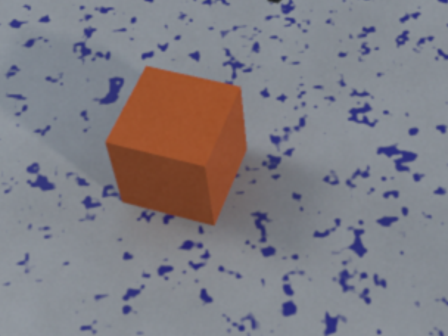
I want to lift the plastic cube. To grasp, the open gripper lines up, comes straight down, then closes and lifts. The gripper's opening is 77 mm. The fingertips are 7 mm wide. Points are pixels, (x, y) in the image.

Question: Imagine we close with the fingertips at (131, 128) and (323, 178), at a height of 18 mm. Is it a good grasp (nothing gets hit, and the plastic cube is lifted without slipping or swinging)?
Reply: Yes.
